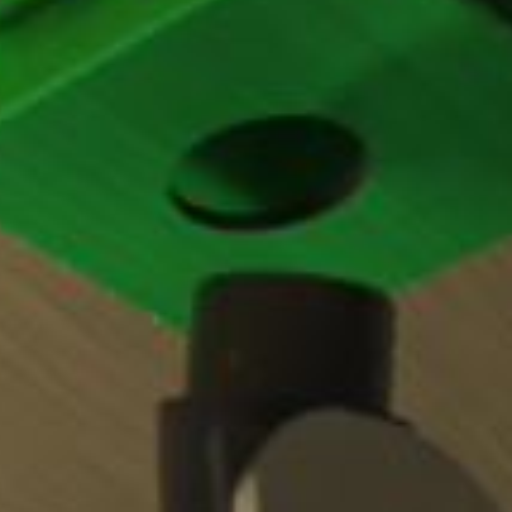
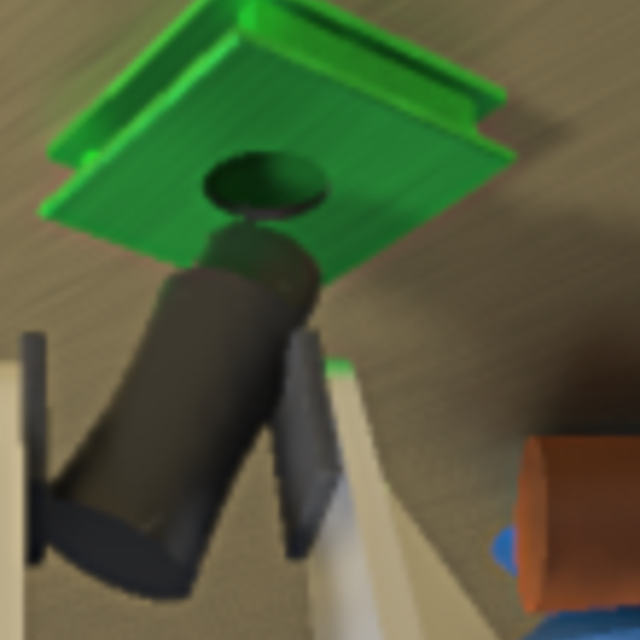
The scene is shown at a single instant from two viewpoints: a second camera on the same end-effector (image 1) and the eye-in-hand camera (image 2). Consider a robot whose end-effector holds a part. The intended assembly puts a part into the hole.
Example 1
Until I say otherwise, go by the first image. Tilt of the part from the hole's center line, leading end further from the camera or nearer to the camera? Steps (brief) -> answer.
If it were straight, the part would be seen about 60° from end-on
It's seen about 77° from end-on
Its tail end leans 77 - 60 = 17° further from the camera, so its leading end points nearer to the camera
Final answer: nearer
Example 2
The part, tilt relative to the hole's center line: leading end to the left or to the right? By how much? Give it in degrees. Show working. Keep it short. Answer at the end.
Leading end at [294, 293]
10 mm back along its center line: [283, 445]
If it were straight, that would be at [322, 429]
The difference has a component of 42.3 px to the left
At about 15.79 px/mm, that's 42.3 / 15.79 = 2.7 mm
Its tail end leans asin(2.7 / 10) = 16° that way, so its leading end points to the right
Final answer: 16 degrees right
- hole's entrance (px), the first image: [268, 175]
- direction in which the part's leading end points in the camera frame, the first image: [0.11, -0.95, 0.30]
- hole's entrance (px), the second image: [266, 187]
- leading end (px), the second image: [266, 263]
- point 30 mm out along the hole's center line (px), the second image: [261, 443]
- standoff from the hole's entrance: 9.6 mm
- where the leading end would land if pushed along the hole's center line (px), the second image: [266, 187]
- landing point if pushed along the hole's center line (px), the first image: [268, 175]
